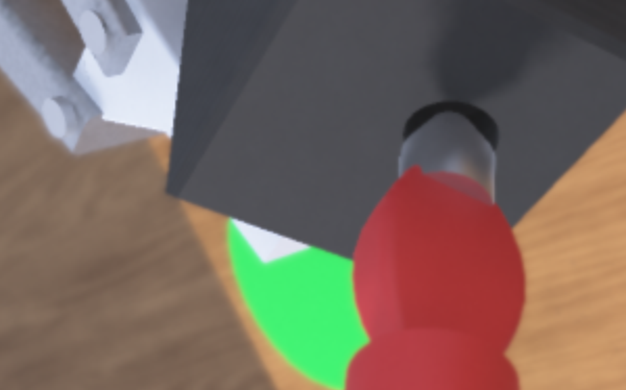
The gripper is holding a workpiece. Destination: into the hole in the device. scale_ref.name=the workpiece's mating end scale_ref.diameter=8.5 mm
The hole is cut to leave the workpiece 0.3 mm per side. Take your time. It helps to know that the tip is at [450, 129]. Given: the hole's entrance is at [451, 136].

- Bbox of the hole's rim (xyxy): [403, 101, 499, 168]
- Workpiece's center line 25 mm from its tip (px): [435, 348]
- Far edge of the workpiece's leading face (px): [450, 146]
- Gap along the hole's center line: 2.7 mm
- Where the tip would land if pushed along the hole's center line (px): [450, 106]
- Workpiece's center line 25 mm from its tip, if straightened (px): [448, 362]
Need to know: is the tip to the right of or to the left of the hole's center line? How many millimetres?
Left, 0.1 mm
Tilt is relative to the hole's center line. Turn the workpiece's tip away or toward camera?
toward
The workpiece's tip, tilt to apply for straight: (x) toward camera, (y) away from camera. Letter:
x
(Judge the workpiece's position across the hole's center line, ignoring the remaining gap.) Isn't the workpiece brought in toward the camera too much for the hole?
Yes
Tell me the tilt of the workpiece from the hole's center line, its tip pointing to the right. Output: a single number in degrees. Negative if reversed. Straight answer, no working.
+3
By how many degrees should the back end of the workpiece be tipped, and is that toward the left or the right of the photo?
3°, toward the right.
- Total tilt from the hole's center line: 5 degrees
